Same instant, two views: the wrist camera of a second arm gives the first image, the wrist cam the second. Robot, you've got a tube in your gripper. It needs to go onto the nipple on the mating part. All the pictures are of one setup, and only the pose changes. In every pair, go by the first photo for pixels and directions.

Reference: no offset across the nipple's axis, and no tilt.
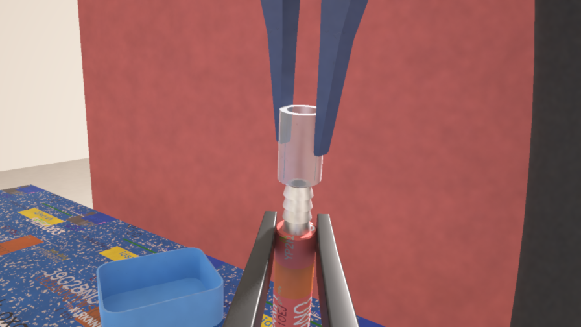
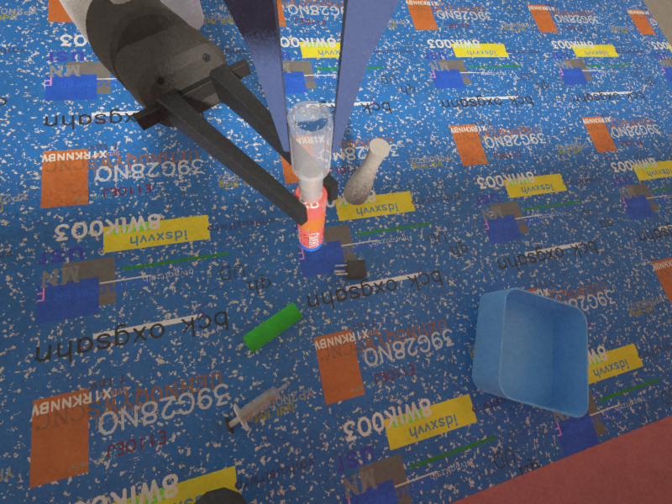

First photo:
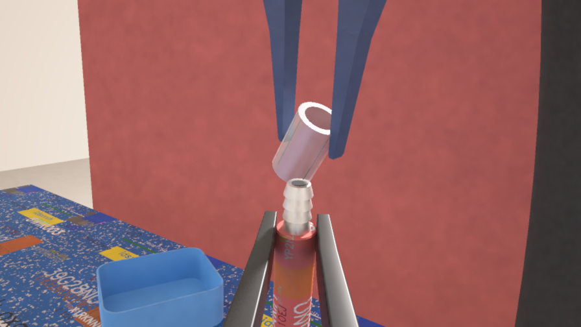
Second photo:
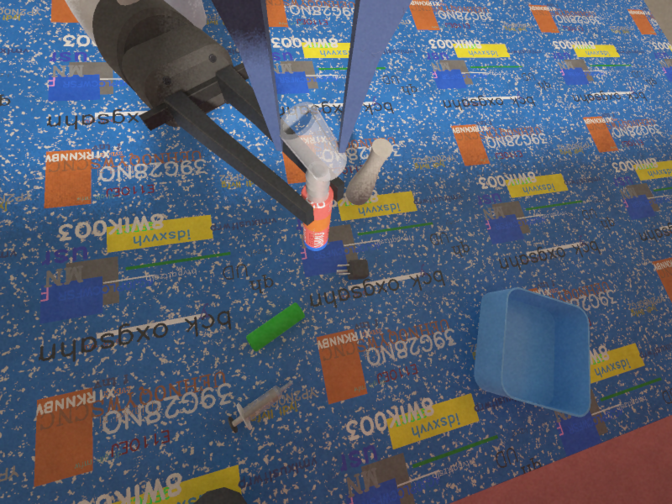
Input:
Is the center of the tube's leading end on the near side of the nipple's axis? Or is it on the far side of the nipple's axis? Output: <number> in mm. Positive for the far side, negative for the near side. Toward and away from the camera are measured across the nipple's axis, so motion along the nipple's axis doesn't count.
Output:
4.3
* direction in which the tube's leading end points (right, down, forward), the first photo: [-0.37, 0.67, 0.64]

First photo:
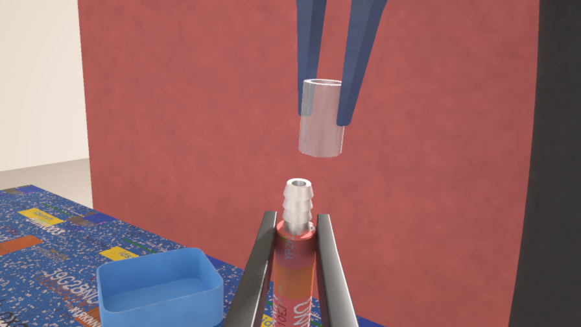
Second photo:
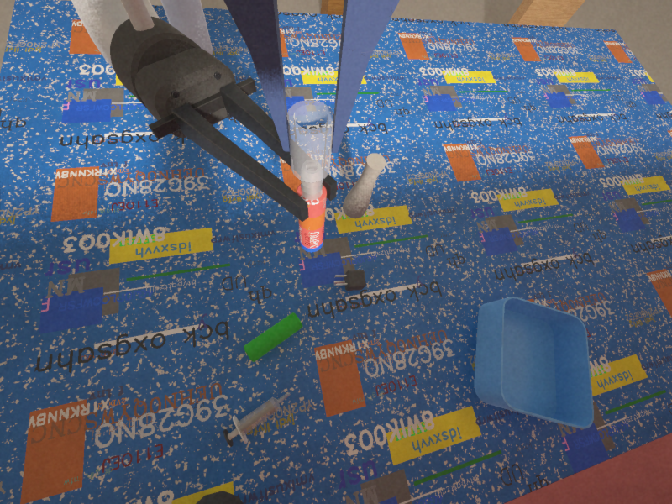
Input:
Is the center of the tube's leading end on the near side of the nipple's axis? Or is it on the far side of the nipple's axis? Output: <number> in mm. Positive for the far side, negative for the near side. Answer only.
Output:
8.8
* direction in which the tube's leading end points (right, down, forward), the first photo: [-0.06, 0.94, 0.33]

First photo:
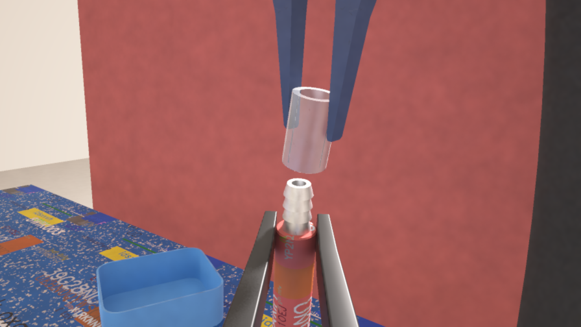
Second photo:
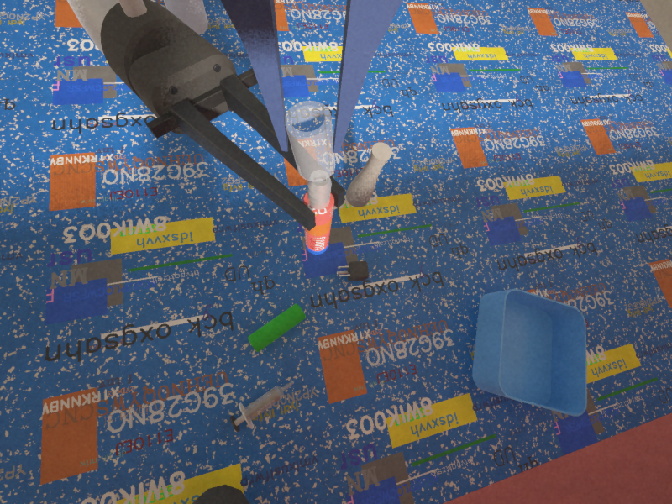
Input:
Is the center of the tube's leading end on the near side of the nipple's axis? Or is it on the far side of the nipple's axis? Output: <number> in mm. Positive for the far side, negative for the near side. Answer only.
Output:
-1.1
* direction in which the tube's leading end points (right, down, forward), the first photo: [-0.14, 0.89, 0.43]

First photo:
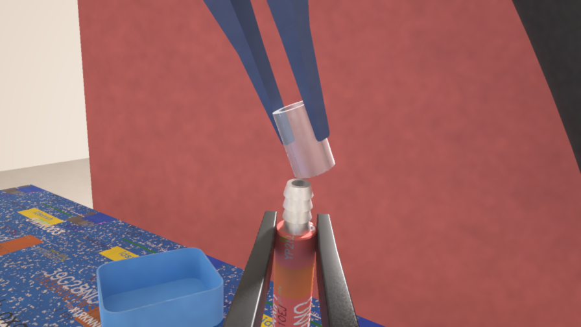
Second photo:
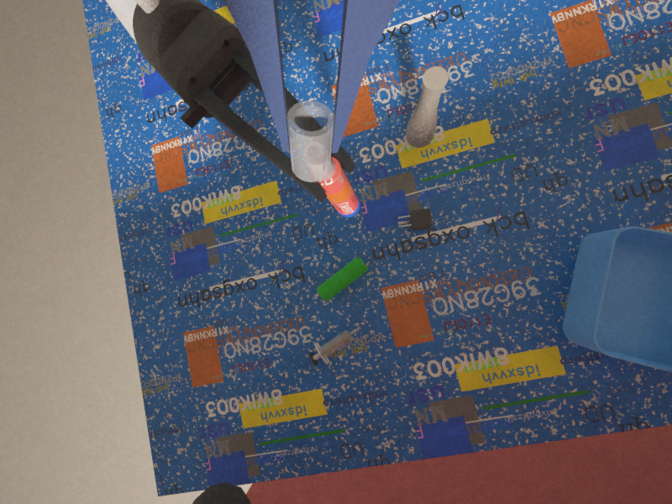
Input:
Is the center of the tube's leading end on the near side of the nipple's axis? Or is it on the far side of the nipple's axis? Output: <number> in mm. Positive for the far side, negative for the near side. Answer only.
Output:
7.8
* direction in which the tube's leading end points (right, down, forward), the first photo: [0.33, 0.91, 0.25]
